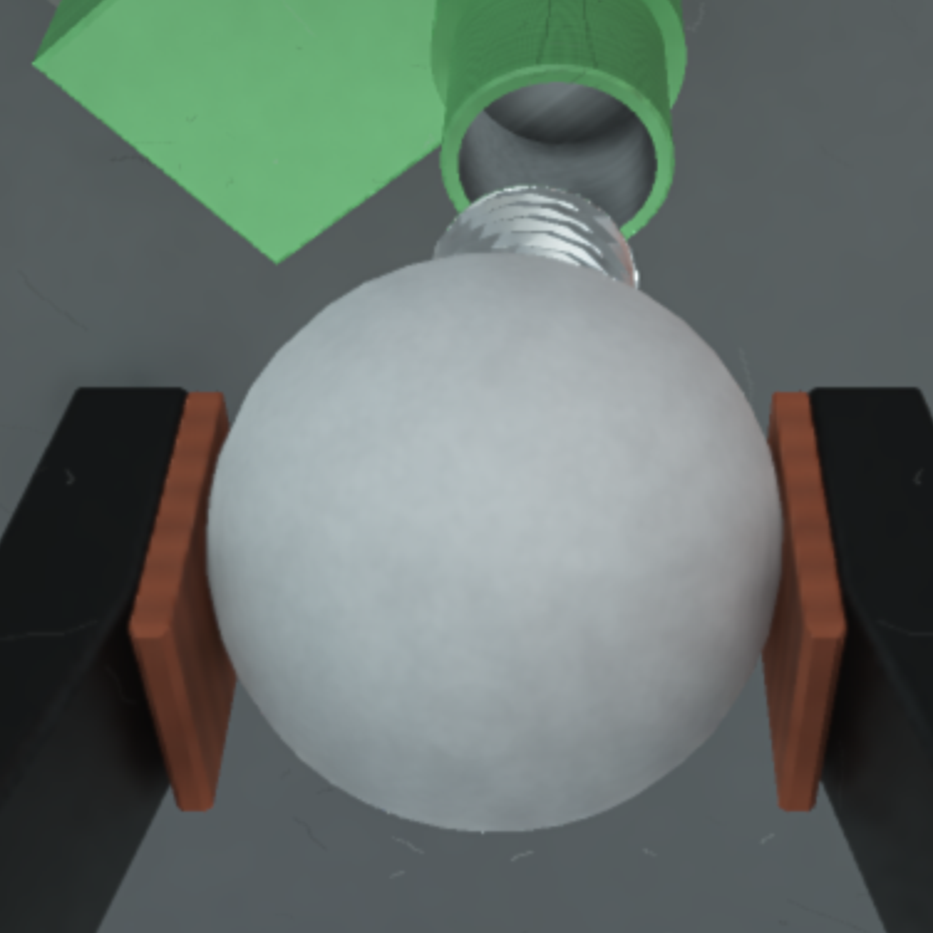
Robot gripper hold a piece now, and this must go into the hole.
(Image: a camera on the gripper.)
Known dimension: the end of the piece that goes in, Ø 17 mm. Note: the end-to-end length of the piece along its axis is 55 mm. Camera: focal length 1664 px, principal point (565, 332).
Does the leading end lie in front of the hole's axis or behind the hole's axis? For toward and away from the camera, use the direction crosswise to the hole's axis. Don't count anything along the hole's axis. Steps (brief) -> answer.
Leading end at (534, 276), hole at (557, 167)
Gap along the axis ≈ 17.5 mm
Pushed straight in, it lands at (537, 153)
Its miss has a component of 13.8 px toward the viewer
Scale that way ≈ 9.24 px/mm
Offset = 13.8 / 9.24 = 1.5 mm
Final answer: in front
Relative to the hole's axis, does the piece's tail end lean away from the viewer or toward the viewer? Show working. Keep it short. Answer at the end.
If it were straight, the piece would be seen about 39° from end-on
It's seen about 25° from end-on
Its tail end leans 39 - 25 = 14° toward the viewer, so its leading end points away from the viewer
Final answer: toward
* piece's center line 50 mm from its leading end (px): (478, 663)
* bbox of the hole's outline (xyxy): [458, 82, 657, 246]
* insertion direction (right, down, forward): [0.00, -0.65, 0.76]
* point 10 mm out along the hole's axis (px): (557, 235)
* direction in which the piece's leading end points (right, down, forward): [0.04, -0.45, 0.89]
